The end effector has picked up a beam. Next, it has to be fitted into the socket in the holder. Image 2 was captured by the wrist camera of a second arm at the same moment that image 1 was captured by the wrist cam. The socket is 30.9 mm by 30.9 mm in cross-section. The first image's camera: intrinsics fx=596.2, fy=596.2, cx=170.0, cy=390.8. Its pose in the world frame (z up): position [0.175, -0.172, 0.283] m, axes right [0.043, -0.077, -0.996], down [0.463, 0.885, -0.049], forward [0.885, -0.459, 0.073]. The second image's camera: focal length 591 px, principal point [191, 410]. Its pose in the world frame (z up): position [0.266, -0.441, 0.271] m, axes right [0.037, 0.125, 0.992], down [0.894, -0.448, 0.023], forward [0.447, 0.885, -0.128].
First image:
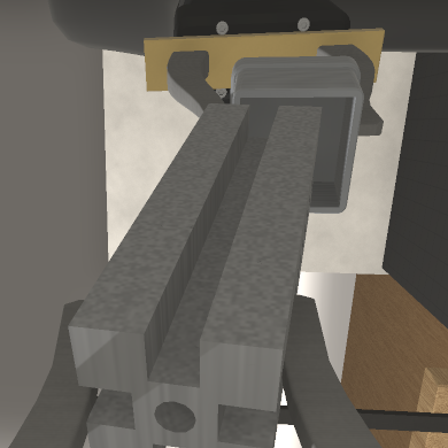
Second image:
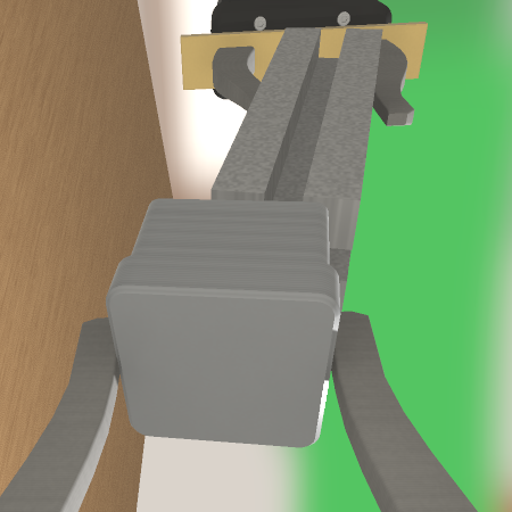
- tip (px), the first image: [260, 161]
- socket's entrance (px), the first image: [292, 155]
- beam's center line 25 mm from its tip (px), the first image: [248, 198]
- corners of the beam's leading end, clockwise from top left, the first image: [208, 103], [322, 106], [308, 215], [208, 209]
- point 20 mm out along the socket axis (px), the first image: [294, 182]
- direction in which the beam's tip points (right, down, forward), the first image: [0.23, -0.65, 0.73]
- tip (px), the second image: [279, 259]
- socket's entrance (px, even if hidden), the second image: [236, 275]
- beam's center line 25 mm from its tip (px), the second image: [295, 202]
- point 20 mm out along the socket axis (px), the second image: [244, 225]
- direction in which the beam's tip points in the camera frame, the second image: [-0.25, 0.73, -0.64]
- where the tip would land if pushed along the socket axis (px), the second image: [278, 276]
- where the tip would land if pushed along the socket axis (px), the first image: [261, 154]
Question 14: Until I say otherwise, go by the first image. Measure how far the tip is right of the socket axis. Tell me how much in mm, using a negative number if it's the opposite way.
-8.8
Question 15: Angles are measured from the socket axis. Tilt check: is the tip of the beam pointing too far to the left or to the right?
right
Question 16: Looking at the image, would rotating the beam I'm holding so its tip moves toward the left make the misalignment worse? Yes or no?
No
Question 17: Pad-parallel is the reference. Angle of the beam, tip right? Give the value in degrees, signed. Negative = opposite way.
13
